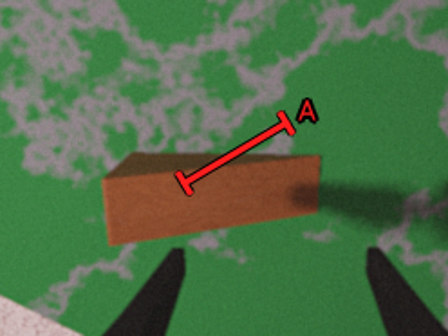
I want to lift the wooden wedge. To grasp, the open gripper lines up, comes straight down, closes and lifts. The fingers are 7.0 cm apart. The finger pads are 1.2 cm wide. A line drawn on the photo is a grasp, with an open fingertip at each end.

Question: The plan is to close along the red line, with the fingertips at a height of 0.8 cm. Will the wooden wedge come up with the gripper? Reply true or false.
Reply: false
